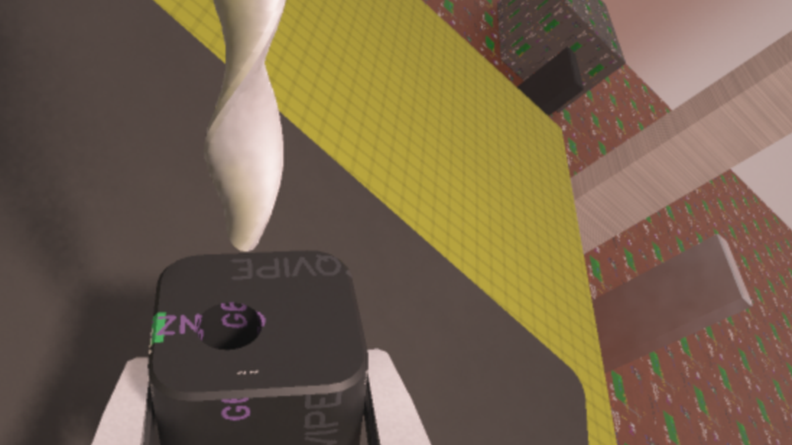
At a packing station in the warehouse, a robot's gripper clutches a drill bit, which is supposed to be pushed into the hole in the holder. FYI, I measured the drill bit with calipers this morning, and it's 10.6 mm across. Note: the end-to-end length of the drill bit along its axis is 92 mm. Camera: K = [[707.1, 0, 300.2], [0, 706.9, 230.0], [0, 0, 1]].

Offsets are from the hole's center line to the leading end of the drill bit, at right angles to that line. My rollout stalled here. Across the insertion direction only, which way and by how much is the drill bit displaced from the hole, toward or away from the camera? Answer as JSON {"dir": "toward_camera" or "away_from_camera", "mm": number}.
{"dir": "toward_camera", "mm": 8}

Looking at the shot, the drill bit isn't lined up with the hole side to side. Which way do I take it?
Left

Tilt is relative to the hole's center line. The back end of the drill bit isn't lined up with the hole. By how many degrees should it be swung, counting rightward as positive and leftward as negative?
-3°

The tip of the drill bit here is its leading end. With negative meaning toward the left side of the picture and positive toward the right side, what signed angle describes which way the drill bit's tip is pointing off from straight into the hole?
-3°
